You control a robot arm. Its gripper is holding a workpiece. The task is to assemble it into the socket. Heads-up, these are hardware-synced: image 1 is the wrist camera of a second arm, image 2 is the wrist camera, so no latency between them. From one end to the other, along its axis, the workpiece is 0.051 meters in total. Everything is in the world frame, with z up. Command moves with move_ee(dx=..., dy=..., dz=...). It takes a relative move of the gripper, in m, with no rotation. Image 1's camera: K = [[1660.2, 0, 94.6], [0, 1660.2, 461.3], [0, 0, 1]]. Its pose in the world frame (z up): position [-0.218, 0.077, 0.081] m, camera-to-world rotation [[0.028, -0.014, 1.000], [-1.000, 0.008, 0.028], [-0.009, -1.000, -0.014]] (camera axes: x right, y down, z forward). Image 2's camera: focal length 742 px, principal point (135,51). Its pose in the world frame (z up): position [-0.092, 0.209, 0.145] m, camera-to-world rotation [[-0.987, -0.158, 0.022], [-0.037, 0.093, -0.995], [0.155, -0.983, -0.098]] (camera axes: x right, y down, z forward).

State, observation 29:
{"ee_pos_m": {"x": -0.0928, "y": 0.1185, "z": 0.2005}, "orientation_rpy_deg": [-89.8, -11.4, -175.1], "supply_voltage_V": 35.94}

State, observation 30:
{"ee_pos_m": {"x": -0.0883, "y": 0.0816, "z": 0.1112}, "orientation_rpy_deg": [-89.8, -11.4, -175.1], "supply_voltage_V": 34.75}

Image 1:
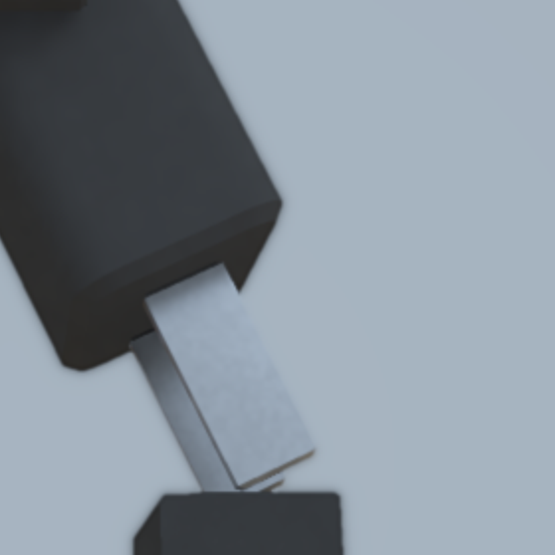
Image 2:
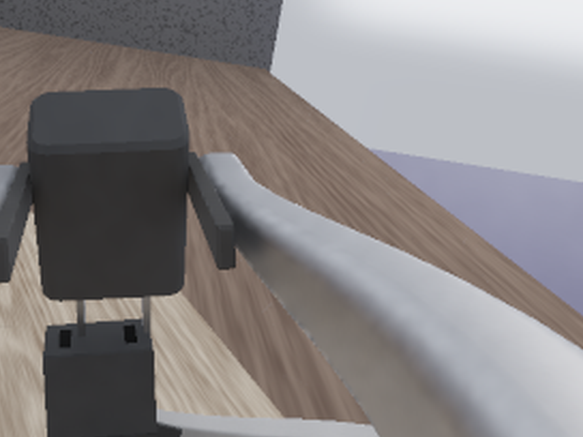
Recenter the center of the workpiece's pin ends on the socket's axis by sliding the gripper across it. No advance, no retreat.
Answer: move_ee(dx=0.0031, dy=0.0026, dz=-0.0007)
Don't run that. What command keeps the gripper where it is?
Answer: move_ee(dx=0.0000, dy=0.0000, dz=0.0000)
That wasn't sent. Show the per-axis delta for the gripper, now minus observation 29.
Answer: {"x": 0.0045, "y": -0.0369, "z": -0.0893}
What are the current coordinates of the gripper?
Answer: {"x": -0.0883, "y": 0.0816, "z": 0.1112}
